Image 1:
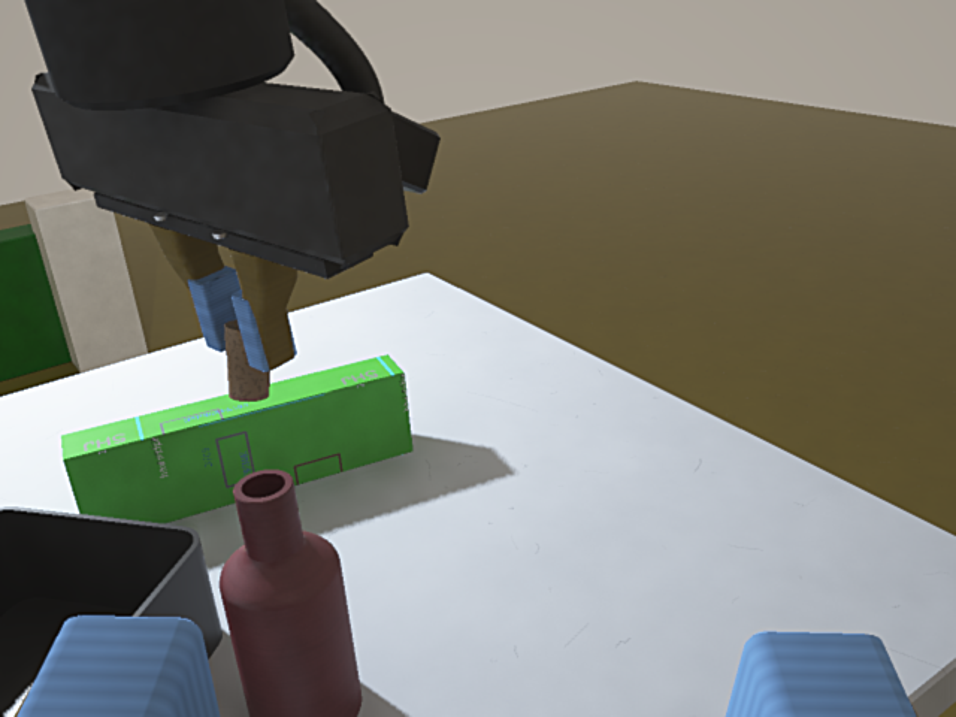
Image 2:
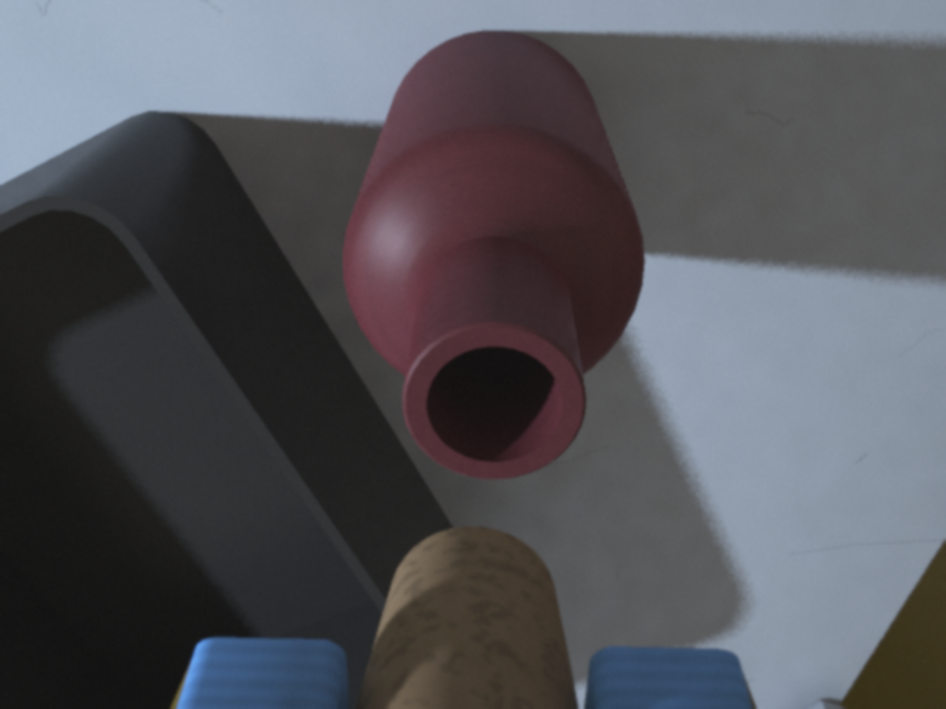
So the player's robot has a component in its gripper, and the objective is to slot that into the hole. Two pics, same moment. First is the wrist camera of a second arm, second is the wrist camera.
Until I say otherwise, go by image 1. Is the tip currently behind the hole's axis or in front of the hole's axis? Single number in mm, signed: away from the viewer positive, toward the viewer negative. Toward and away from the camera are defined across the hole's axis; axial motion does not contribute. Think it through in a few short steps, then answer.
Image 1: tip at (249, 395), hole at (263, 485)
Image 2: tip at (473, 601), hole at (494, 406)
Let g be the gap along the axis, d the offset away from image 1's camera, and s the offset to the right in image 1
s ≈ 1.2 mm
In image 1 it looks 32.7 mm out along the axis: 0.85 g + 0.53 d = 32.7
In image 2 it looks -1.9 mm across the axis (right is positive): -0.84 d + 0.54 s = -1.9
Solving: g = 36.6 mm, d = 3.0 mm
So: 3.0
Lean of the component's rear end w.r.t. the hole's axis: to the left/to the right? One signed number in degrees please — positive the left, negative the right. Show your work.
Tip at (249, 395)
10 mm back along its center line: (248, 368)
If it were straight, that would be at (244, 370)
The difference has a component of 5.0 px to the right
At about 2.9 px/mm, that's 5.0 / 2.9 = 1.7 mm
Its rear end leans asin(1.7 / 10) = 10° that way, so its tip points to the left
So: -10
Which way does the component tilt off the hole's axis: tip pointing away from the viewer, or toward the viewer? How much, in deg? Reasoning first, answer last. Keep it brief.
If it were straight, the component would be seen about 63° from end-on
It's seen about 70° from end-on
Its rear end leans 70 - 63 = 7° away from the viewer, so its tip points toward the viewer
So: toward, 7°
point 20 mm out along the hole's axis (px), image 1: (254, 439)
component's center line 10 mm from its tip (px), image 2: (470, 670)
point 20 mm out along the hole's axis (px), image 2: (494, 507)
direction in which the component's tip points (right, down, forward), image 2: [0.02, -0.28, 0.96]
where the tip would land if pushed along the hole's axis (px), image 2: (478, 387)
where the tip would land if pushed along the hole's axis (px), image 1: (265, 480)
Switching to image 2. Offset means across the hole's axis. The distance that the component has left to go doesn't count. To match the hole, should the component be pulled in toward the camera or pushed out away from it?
Pushed out
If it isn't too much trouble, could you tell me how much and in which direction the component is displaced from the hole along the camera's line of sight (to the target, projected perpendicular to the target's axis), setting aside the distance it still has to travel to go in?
2.6 mm toward the camera
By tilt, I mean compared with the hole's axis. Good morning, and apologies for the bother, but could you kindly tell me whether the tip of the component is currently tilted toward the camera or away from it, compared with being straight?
Away
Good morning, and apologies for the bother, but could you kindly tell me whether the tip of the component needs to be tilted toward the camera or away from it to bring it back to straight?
Toward
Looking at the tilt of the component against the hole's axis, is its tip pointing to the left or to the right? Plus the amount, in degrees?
0°
